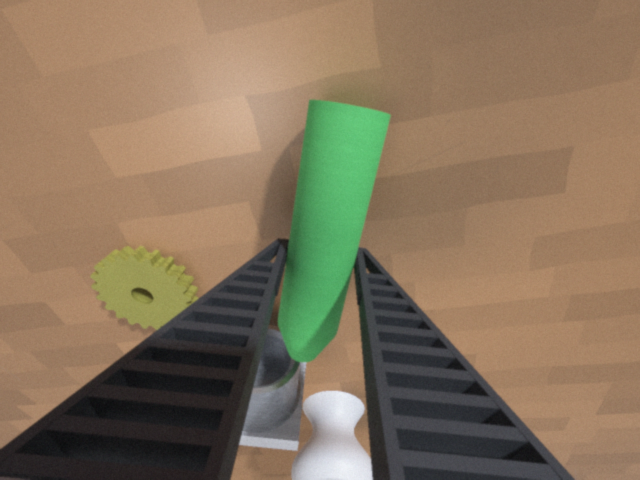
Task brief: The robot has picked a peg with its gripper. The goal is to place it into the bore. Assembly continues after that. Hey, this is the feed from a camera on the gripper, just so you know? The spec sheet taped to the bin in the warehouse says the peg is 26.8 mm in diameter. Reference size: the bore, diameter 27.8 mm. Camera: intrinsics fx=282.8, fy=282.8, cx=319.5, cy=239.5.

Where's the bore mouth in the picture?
(261, 355)
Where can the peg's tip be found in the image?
(302, 350)
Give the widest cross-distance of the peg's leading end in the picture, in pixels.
30
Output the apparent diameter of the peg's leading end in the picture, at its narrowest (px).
22
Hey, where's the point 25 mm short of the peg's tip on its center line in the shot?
(311, 306)
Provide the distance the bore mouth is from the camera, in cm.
14.6 cm
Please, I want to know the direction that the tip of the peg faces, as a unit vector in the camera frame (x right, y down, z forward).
[-0.17, 0.91, 0.38]
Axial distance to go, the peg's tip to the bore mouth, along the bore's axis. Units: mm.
5.3 mm
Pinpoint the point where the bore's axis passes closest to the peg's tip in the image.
(261, 347)
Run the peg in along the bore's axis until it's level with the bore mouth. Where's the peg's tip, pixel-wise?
(302, 358)
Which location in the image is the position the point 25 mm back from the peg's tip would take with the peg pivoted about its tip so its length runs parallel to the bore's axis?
(307, 312)
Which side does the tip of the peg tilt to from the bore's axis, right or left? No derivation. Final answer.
left
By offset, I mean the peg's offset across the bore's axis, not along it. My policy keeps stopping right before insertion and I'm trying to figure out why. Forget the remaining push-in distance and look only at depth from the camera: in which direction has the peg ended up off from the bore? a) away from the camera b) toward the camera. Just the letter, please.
b
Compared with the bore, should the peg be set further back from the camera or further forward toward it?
Further back
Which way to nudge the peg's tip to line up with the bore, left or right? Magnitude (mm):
18.9 mm left
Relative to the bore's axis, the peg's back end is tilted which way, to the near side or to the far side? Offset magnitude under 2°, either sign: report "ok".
far side
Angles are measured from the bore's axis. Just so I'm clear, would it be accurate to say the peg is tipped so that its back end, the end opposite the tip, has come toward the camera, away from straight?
No
